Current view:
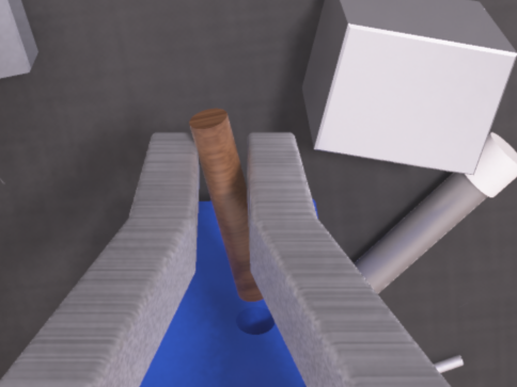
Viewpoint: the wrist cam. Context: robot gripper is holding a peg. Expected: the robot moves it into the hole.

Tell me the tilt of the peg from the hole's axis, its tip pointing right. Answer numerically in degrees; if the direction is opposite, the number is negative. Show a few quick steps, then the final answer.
Tip at [255, 289]
30 mm back along its center line: [223, 171]
If it were straight, that would be at [250, 169]
The difference has a component of 27.9 px left
At about 5.0 px/mm, that's 27.9 / 5.0 = 5.6 mm
Its rear end leans asin(5.6 / 30) = 11° that way, so its tip points right
Answer: 11

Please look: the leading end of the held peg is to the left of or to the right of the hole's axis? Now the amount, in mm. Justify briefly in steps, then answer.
Tip at [255, 289], hole at [255, 320]
Gap along the axis ≈ 8.5 mm
Pushed straight in, it lands at [256, 320]
Its miss has a component of 1.0 px right
Scale that way ≈ 4.62 px/mm
Offset = 1.0 / 4.62 = 0.2 mm
Answer: Right, 0.2 mm

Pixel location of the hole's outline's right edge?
[275, 319]

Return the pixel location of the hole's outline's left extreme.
[236, 321]

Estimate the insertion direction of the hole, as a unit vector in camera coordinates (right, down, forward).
[0.05, 0.92, 0.39]

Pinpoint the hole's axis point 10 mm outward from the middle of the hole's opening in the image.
[254, 283]

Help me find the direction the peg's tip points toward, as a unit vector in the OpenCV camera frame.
[0.23, 0.90, 0.37]

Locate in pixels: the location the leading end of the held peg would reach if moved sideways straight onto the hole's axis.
[254, 289]

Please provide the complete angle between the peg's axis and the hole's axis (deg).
11°
